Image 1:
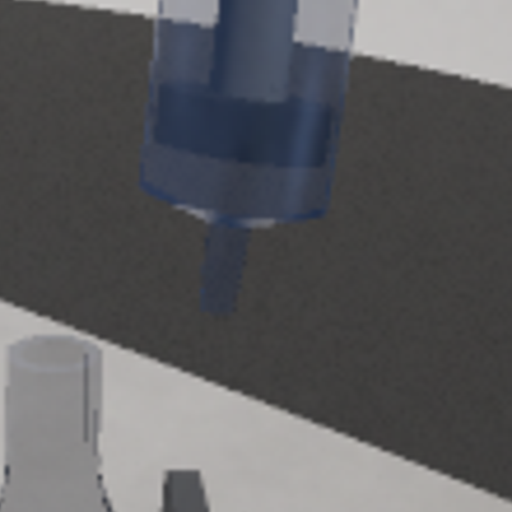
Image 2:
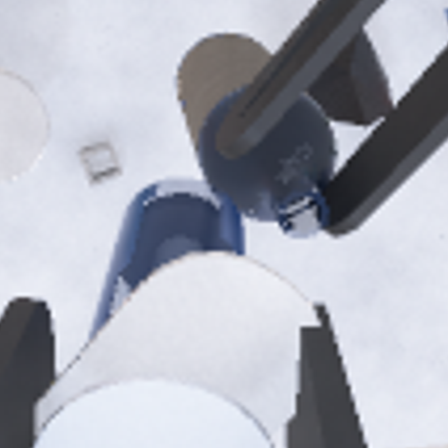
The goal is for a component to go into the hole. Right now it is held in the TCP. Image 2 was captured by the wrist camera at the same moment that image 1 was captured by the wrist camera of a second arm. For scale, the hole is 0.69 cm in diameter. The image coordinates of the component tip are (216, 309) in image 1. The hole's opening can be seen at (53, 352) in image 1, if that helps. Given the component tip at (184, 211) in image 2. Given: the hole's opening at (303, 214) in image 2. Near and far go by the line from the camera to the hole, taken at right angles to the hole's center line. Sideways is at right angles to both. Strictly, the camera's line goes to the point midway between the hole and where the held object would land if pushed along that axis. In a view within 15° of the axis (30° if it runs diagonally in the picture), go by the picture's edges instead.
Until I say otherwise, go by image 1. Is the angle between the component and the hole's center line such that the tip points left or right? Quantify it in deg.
5° left
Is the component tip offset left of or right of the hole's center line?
Right
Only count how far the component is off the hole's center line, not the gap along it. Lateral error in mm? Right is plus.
17.6 mm
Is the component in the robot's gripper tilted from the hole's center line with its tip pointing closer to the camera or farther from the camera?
Closer
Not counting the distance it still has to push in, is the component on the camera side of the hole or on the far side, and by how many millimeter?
On the far side, 13.2 mm.
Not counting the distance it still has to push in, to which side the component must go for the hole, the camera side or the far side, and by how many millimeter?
To the camera side, 13.2 mm.
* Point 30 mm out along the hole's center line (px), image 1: (53, 61)
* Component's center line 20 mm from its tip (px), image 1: (241, 136)
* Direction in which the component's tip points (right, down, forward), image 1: [-0.09, 0.93, 0.36]
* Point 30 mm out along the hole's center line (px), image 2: (338, 278)
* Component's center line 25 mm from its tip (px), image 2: (179, 262)
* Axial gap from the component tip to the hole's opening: 0.4 mm
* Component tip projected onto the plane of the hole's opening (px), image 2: (184, 210)
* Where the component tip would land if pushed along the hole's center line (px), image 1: (216, 312)
